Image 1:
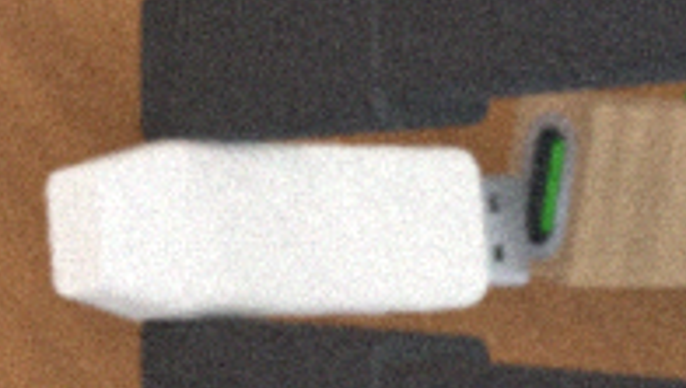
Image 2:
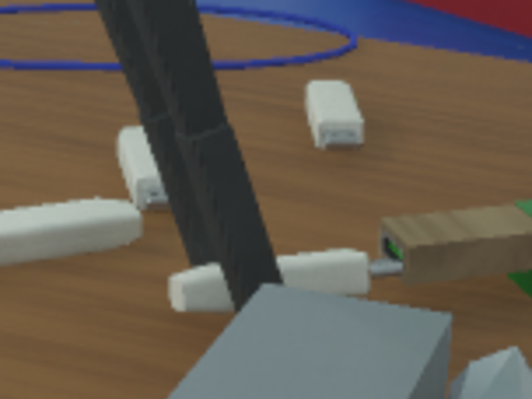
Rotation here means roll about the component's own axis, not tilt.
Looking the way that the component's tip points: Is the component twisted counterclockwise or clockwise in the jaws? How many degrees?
counterclockwise, 7.3°

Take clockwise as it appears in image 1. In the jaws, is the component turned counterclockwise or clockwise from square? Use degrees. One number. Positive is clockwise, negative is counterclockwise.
-7.3

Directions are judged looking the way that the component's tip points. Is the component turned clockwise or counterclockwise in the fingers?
counterclockwise

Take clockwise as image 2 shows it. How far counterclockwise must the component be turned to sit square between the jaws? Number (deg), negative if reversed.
-7.3
